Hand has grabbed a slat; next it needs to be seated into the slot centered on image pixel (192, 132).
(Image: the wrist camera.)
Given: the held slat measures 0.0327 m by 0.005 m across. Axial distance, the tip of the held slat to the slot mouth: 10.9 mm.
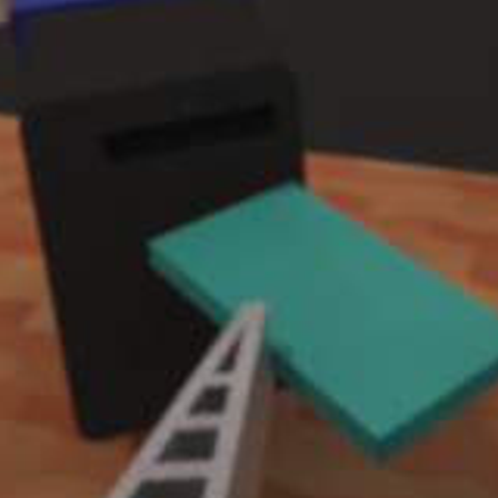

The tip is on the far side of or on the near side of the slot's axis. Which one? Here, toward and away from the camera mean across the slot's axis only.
Far side
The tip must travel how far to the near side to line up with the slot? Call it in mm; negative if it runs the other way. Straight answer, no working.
+16
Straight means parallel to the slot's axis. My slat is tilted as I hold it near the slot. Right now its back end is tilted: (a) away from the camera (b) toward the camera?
a
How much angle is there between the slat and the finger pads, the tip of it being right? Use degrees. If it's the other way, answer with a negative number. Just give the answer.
-40
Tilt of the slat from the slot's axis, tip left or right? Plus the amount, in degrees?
Left, 20°
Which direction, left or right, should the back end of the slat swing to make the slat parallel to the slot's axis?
Left
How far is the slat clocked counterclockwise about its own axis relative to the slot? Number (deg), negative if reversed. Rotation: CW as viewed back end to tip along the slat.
-1
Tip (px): (225, 220)
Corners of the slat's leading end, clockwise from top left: (148, 241), (292, 181), (293, 202), (151, 264)
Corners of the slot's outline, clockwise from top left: (101, 134), (274, 102), (277, 131), (106, 165)
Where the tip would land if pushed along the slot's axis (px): (216, 196)
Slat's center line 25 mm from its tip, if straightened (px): (249, 286)
